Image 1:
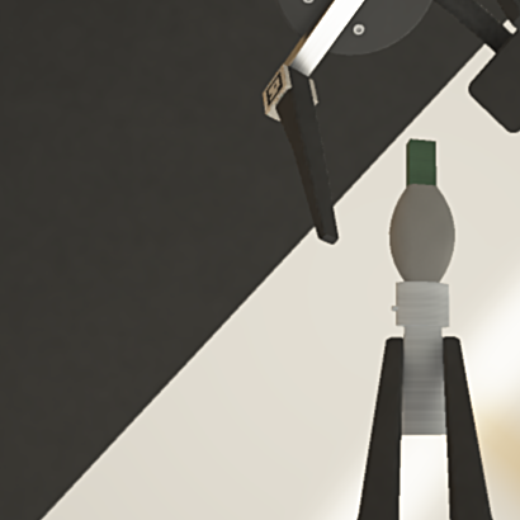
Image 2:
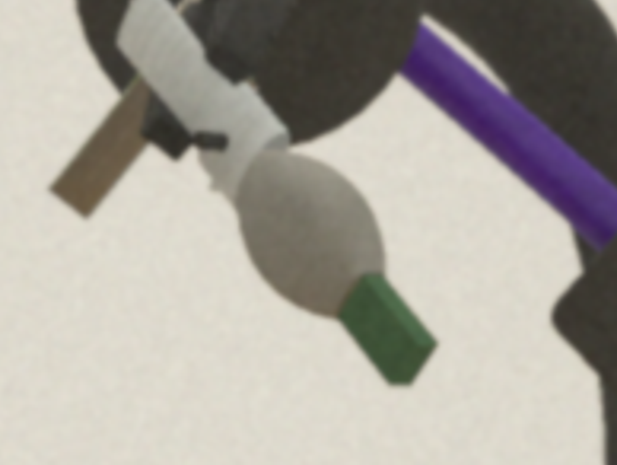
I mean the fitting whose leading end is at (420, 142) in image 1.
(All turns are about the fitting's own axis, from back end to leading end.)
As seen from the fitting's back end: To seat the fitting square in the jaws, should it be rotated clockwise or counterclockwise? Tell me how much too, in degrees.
16 degrees counterclockwise
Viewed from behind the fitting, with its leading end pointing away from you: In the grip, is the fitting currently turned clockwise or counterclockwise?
Clockwise
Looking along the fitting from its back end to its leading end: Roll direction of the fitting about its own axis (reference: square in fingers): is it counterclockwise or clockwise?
Clockwise
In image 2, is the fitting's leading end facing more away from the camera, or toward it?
Toward
